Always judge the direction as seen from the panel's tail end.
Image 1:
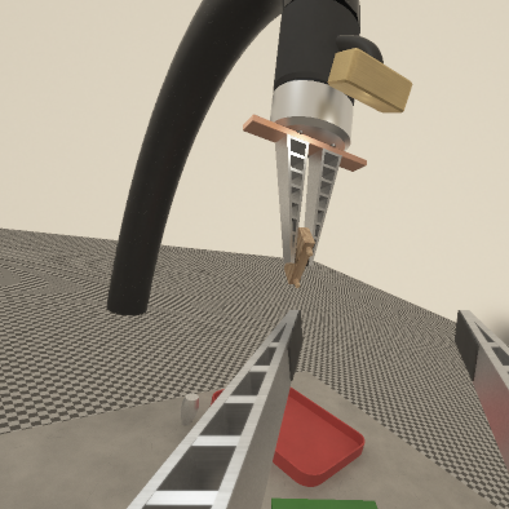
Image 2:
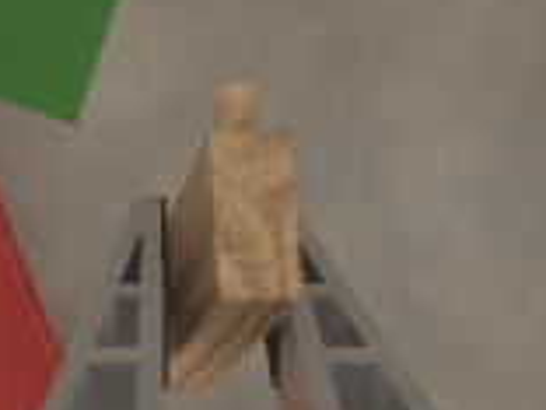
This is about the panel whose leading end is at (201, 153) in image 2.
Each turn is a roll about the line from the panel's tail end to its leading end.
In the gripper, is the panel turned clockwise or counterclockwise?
clockwise
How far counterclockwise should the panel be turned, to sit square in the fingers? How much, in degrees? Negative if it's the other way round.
9
